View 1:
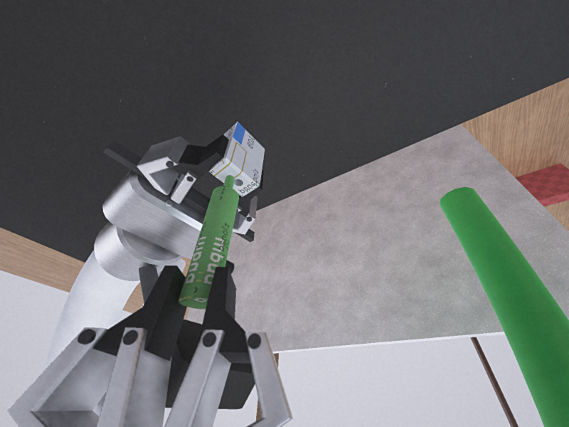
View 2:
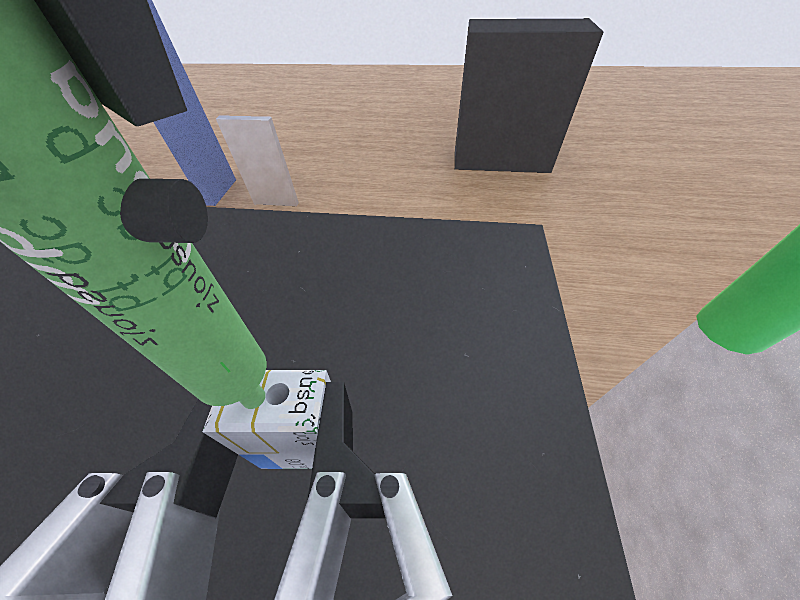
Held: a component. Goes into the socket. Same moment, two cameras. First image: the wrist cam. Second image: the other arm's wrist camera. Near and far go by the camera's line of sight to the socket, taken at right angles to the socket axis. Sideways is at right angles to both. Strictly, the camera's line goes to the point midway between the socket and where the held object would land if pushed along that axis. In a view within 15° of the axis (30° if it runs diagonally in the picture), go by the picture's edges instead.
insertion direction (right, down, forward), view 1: [0.02, -0.75, 0.66]

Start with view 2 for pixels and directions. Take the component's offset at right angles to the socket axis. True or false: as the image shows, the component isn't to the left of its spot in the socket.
False

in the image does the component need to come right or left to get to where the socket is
right

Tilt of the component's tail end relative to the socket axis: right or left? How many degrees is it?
0°
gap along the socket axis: 0.2 mm
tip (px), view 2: (254, 398)
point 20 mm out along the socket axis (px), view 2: (251, 359)
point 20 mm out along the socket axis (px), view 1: (233, 203)
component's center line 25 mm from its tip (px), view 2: (214, 354)
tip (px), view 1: (230, 178)
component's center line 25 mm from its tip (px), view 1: (223, 205)
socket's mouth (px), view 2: (277, 393)
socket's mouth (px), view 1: (238, 182)
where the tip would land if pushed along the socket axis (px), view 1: (230, 178)

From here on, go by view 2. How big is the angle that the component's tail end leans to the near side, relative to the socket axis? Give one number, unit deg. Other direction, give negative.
1

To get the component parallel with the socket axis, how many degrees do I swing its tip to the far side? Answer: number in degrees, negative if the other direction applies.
-1
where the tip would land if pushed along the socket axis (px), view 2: (254, 398)

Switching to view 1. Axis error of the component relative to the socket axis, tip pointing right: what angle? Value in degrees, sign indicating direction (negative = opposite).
-1
